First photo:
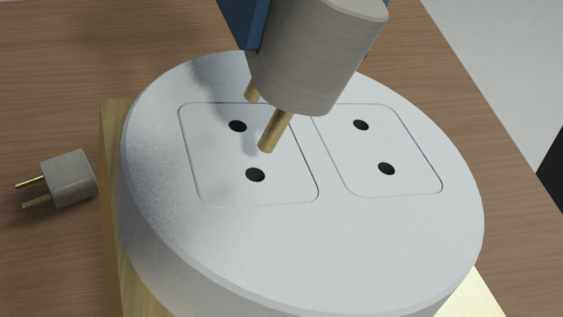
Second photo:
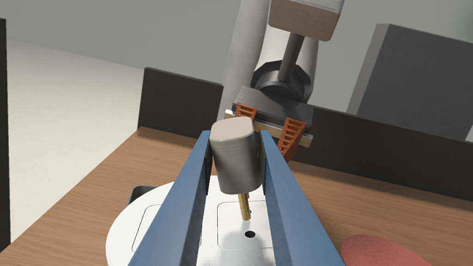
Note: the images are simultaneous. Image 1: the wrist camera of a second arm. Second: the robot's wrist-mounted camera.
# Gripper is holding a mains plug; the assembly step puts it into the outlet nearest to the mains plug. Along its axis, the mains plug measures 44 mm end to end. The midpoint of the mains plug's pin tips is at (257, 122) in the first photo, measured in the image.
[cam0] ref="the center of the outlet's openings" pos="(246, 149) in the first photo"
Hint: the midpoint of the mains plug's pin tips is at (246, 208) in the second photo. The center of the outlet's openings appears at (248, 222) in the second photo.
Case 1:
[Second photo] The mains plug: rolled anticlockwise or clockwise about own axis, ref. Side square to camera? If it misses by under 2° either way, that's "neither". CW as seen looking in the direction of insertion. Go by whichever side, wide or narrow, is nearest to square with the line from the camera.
clockwise
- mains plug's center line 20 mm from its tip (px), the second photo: (239, 173)
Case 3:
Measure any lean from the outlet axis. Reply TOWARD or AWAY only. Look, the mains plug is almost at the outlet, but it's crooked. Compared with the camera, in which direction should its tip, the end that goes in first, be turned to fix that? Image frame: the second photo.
AWAY
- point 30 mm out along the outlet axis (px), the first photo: (271, 56)
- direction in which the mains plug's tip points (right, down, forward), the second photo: [0.17, 0.93, 0.32]
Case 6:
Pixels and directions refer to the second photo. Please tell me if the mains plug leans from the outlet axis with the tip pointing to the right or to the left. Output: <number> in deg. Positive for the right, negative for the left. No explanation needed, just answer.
9.4
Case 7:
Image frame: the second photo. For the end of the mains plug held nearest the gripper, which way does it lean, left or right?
left
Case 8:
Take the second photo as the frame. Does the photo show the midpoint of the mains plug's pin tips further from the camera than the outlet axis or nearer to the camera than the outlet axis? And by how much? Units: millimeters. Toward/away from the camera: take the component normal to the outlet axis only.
0.6 mm nearer
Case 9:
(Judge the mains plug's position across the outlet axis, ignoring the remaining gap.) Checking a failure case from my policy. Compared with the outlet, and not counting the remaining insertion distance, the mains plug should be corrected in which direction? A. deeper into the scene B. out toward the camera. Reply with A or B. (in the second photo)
A
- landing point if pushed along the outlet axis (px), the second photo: (246, 223)
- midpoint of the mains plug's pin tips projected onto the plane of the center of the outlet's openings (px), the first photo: (249, 147)
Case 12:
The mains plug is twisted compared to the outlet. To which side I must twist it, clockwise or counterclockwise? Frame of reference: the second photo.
Counterclockwise
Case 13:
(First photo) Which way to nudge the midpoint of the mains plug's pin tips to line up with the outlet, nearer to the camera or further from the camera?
nearer
